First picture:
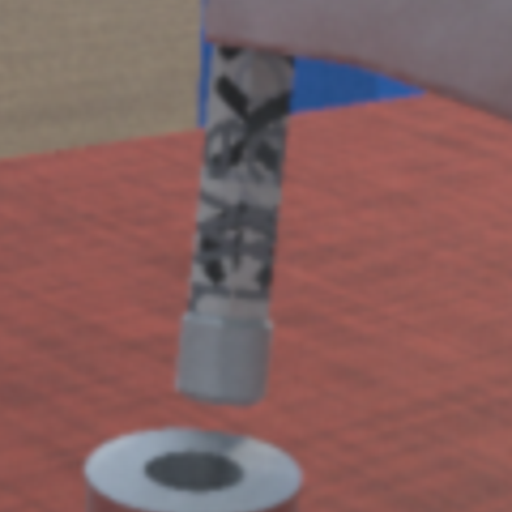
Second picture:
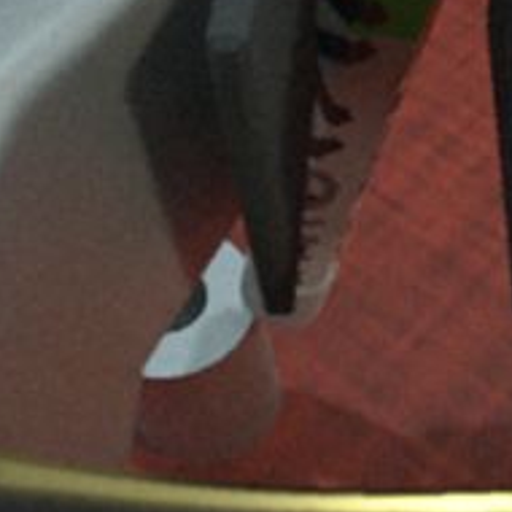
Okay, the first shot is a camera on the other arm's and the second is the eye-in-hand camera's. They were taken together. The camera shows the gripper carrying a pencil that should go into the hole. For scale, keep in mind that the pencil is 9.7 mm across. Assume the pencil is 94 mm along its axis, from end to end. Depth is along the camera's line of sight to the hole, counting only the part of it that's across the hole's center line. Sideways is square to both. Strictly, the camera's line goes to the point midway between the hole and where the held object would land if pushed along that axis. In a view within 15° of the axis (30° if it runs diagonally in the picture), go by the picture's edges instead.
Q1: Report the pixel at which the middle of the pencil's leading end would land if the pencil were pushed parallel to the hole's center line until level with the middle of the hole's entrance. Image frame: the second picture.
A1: [282, 304]
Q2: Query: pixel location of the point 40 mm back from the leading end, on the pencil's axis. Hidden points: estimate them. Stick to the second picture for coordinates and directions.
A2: [363, 50]
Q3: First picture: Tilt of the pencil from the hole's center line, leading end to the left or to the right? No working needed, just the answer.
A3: left
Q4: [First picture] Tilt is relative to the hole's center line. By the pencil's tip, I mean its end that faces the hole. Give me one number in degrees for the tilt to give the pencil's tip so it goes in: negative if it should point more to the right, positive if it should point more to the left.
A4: -3°
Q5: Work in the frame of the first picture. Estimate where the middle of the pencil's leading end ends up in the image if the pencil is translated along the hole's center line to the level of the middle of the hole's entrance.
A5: [219, 420]
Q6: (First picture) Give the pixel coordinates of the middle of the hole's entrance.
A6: [194, 471]
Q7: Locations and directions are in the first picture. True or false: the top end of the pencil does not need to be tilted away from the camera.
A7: True
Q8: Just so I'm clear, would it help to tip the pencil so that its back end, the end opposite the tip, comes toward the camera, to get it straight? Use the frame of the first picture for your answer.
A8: Yes
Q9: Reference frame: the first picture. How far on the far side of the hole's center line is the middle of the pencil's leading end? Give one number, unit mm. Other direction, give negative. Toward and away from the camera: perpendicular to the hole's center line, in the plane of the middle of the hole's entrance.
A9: 14
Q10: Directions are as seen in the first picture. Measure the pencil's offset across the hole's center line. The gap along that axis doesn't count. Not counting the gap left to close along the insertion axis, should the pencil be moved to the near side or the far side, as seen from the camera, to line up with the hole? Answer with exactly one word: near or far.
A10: near
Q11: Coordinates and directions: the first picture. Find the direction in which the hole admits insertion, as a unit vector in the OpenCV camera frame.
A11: [-0.10, 0.90, 0.43]
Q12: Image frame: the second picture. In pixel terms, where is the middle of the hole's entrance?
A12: [166, 297]
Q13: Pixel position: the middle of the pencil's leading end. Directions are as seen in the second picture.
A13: [280, 295]
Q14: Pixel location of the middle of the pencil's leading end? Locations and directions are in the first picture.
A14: [220, 400]
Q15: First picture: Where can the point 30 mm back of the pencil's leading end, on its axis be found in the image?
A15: [248, 116]
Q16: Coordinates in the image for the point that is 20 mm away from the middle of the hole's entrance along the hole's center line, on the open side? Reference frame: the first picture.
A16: [202, 283]
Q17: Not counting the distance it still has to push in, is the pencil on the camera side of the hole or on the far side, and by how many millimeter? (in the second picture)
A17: On the camera side, 5 mm.
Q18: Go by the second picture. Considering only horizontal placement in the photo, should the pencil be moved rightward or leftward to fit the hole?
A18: It should be moved leftward.
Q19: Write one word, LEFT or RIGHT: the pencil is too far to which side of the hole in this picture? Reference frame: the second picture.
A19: RIGHT
